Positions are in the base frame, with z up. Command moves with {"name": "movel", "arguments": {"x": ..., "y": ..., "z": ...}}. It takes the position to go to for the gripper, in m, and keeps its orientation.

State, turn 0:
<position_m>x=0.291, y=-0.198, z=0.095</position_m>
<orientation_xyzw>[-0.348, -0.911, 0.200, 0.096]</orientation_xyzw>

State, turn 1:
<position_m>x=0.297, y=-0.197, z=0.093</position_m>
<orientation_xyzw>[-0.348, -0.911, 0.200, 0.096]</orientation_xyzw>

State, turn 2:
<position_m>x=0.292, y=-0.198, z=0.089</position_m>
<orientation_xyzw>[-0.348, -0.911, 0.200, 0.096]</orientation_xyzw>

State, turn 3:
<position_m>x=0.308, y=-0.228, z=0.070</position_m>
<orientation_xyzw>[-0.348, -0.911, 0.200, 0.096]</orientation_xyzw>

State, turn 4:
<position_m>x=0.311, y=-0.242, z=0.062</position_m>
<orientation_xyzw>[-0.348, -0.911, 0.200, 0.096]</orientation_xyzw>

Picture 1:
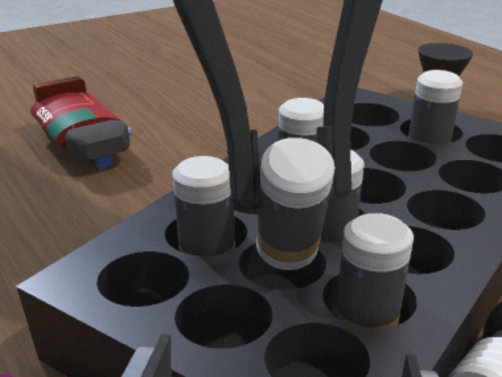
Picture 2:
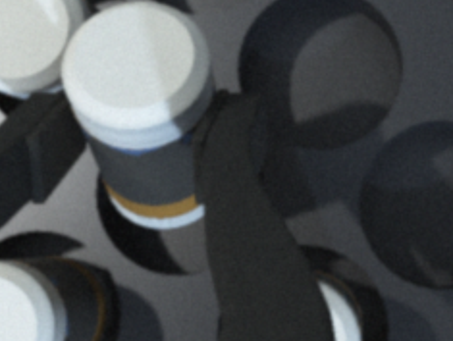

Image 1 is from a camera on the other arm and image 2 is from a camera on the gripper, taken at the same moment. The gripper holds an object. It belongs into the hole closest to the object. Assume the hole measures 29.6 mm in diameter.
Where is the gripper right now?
x=0.311, y=-0.242, z=0.062
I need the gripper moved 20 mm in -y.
{"name": "movel", "arguments": {"x": 0.311, "y": -0.262, "z": 0.062}}
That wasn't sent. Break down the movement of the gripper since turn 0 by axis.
x=0.020, y=-0.044, z=-0.033
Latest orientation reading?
[-0.348, -0.911, 0.200, 0.096]
